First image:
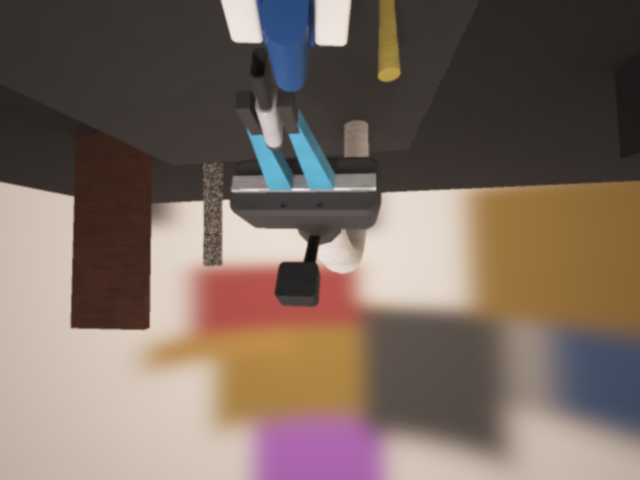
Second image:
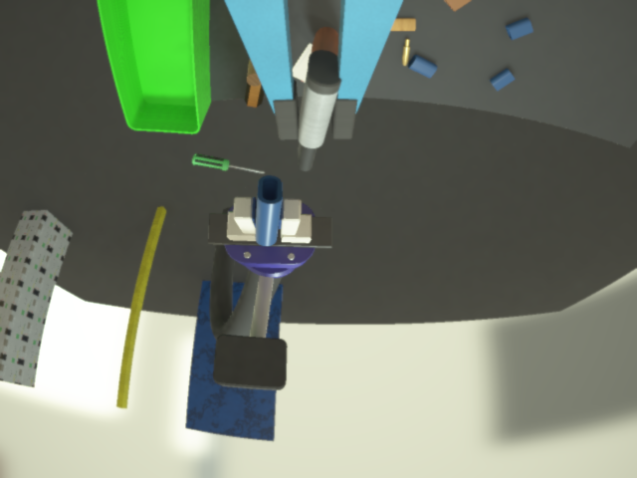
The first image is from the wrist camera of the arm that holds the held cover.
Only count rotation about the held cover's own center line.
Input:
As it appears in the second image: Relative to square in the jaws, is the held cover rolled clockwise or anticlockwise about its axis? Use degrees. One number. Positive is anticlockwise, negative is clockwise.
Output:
+3
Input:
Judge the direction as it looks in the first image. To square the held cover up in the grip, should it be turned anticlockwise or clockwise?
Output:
anticlockwise
